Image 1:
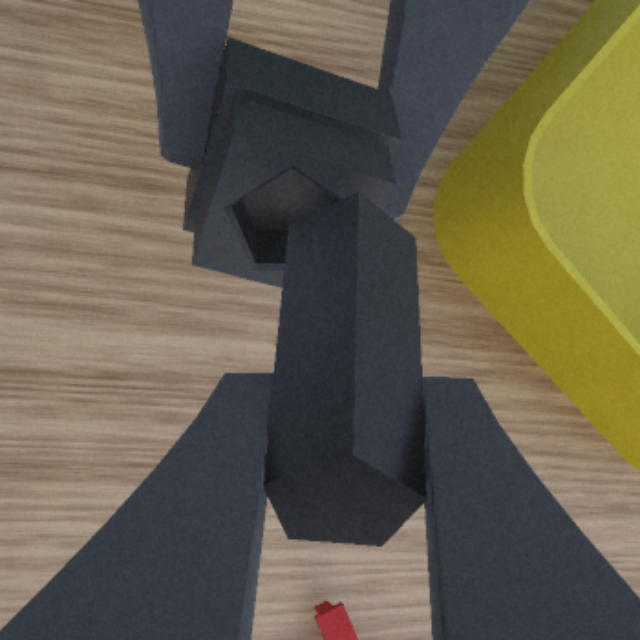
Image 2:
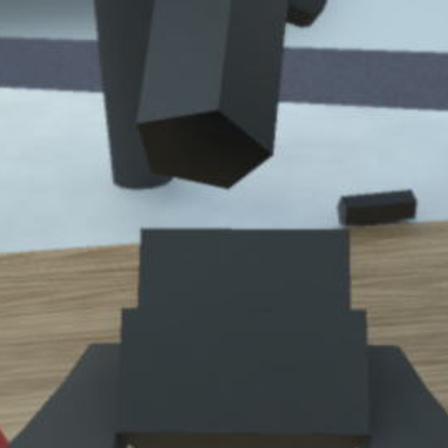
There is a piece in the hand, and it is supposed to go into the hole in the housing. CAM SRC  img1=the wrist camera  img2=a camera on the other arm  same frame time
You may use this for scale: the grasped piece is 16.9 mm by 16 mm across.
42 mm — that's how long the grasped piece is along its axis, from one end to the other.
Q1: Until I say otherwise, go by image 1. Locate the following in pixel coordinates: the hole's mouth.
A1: (291, 226)

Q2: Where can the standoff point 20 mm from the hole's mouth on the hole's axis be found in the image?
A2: (296, 317)

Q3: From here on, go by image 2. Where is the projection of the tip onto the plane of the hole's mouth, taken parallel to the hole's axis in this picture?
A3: (199, 243)

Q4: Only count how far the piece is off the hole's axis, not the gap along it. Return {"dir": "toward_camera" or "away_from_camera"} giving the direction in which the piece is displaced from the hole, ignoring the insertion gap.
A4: {"dir": "toward_camera"}

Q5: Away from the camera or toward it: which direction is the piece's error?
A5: Toward the camera.

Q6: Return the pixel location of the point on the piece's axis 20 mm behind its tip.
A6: (218, 17)

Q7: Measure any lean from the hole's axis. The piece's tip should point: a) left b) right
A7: b

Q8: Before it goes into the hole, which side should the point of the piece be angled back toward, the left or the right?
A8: It should be angled back toward the right.

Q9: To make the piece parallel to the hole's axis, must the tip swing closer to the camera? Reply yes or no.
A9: No

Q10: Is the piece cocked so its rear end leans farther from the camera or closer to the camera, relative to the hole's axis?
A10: Farther

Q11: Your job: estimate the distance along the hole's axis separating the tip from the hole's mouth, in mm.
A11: 12 mm

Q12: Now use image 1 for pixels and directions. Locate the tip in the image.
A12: (350, 247)

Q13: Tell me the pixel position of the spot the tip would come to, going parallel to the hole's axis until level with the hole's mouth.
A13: (343, 195)

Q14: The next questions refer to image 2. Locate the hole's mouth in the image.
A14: (244, 266)

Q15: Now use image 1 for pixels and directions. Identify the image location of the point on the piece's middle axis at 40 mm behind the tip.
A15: (343, 492)

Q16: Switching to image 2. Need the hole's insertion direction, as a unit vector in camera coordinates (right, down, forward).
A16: [-0.01, 0.98, -0.21]

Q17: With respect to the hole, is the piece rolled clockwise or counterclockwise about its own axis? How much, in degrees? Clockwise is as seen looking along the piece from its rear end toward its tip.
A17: Clockwise, 3 deg

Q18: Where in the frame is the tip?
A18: (201, 152)

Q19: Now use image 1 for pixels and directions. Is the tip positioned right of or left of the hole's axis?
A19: Right
